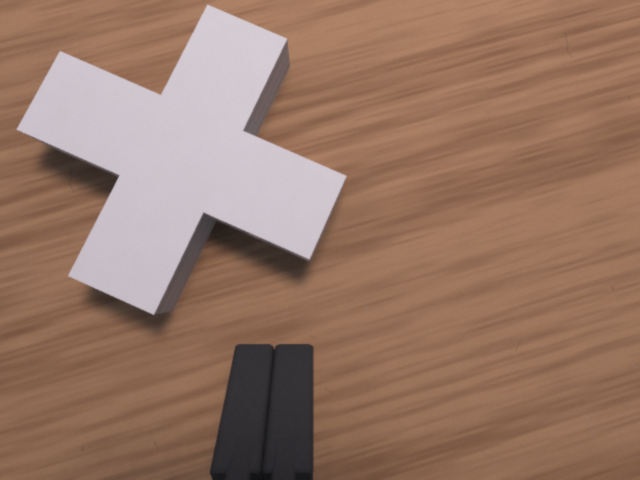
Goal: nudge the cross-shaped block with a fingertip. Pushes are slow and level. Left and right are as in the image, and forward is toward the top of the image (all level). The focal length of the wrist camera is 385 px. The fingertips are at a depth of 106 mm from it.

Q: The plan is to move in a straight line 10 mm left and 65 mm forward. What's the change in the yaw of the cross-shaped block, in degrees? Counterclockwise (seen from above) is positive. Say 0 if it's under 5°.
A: 31
